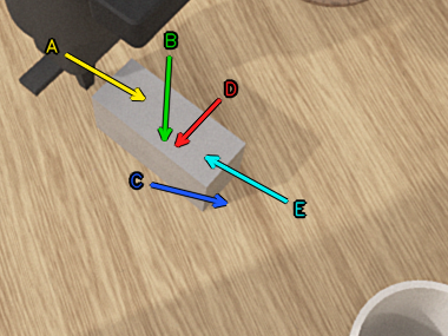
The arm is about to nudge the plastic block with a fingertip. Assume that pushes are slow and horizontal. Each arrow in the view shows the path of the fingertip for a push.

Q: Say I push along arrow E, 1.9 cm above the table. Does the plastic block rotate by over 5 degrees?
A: No.
